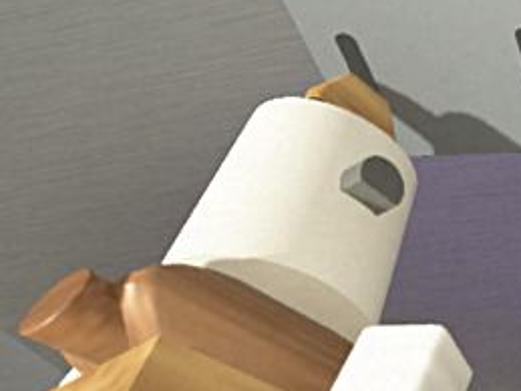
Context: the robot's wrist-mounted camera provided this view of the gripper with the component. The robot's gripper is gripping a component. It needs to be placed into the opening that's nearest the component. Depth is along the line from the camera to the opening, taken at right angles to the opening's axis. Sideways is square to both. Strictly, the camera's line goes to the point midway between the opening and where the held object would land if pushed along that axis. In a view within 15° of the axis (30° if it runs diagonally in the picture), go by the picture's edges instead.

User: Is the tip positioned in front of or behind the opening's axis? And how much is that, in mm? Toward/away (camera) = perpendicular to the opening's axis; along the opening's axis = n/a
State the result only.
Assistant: Behind, 2.0 mm
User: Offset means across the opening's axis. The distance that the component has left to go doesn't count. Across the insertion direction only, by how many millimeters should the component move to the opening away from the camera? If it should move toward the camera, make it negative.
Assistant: -2.0 mm
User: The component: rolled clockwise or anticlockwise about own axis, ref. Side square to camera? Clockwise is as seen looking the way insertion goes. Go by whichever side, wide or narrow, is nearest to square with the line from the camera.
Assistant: Clockwise
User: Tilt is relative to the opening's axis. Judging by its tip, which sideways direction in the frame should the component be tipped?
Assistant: Right
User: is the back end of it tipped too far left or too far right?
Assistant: right
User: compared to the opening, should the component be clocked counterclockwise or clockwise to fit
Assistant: clockwise
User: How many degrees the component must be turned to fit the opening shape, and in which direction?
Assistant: 22° clockwise
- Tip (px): (367, 91)
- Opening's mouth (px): (362, 75)
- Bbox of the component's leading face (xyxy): [344, 73, 389, 108]
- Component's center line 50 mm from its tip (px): (254, 356)
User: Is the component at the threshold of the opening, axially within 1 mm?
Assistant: Yes
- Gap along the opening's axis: 0.8 mm
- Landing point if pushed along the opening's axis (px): (369, 88)
